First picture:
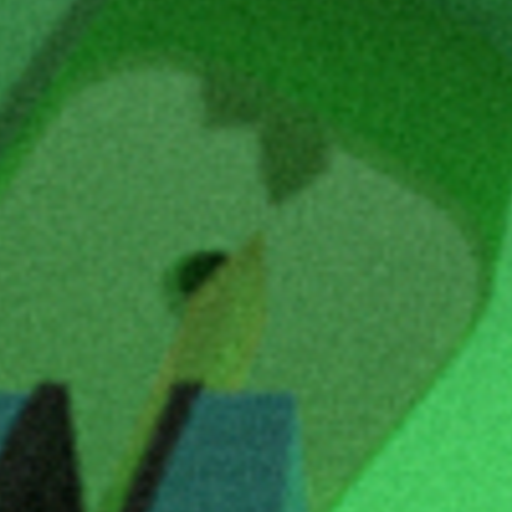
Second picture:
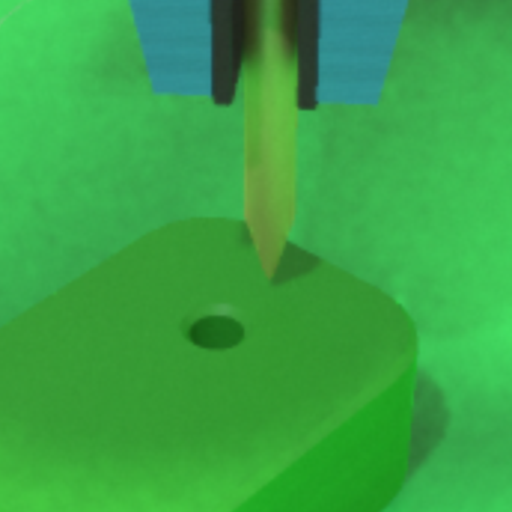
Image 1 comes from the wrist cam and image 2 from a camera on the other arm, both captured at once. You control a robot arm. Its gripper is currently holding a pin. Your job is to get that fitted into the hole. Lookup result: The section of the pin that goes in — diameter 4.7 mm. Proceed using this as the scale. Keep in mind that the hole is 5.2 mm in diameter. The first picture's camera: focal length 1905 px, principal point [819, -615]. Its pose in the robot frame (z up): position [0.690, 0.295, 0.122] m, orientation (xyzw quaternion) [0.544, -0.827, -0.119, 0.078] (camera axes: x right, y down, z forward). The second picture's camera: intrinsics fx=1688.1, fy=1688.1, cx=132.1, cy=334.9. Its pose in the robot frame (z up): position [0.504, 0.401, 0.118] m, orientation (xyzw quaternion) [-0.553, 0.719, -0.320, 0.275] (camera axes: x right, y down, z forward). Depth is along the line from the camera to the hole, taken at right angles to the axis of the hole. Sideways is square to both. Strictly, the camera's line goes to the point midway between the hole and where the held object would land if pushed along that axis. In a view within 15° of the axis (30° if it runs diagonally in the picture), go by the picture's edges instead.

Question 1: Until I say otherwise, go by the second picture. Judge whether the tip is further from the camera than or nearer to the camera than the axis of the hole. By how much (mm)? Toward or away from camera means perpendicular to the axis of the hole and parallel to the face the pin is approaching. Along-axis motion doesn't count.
Further, 5.5 mm
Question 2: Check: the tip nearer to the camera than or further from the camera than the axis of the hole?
Further
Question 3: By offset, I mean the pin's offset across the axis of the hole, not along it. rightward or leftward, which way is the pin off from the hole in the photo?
rightward
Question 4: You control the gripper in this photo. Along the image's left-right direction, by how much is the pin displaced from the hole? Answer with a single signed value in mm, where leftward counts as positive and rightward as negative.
-5.0 mm
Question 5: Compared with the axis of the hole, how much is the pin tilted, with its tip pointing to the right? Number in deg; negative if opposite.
0
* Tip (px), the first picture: [262, 233]
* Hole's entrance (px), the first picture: [212, 291]
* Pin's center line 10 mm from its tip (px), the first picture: [213, 349]
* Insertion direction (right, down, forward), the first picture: [0.00, -0.28, 0.96]
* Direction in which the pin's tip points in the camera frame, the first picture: [0.01, -0.26, 0.97]
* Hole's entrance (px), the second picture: [216, 326]
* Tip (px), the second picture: [269, 275]
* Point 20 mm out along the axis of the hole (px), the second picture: [214, 146]
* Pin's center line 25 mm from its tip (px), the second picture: [270, 41]
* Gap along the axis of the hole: 1.7 mm
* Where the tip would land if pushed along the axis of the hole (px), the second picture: [269, 289]
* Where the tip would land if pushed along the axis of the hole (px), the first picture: [269, 215]
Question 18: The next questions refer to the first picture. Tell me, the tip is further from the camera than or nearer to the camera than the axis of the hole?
Nearer
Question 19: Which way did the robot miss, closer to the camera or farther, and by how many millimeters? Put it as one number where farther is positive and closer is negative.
-7.2 mm
